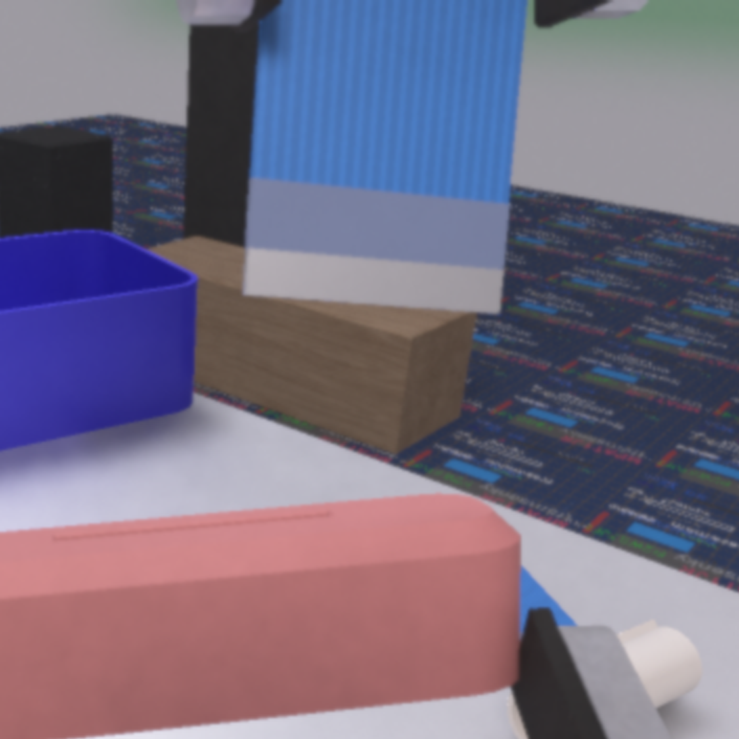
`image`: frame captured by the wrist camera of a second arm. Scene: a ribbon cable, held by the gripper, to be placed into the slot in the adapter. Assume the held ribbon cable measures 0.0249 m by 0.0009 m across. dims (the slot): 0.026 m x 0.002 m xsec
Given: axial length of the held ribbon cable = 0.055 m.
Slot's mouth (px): [193, 524]
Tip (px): [374, 304]
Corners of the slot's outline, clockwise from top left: [56, 534], [326, 510], [331, 515], [55, 540]
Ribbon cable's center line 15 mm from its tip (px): [387, 134]
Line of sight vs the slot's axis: 76 degrees
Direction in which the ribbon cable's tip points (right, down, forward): [-0.06, 0.99, 0.13]
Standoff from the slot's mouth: 19.4 mm
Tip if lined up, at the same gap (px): [179, 317]
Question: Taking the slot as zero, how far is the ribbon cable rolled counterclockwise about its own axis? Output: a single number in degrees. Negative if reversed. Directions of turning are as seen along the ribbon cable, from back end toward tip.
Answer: 7
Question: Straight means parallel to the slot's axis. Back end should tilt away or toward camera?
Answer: toward
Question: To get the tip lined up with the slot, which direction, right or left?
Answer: Left
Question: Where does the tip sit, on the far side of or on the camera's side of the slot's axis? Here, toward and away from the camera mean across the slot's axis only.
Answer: Far side
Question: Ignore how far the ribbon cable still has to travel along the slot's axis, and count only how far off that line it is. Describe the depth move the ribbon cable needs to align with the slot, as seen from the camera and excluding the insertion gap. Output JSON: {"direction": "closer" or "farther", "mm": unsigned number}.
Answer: {"direction": "closer", "mm": 2.7}
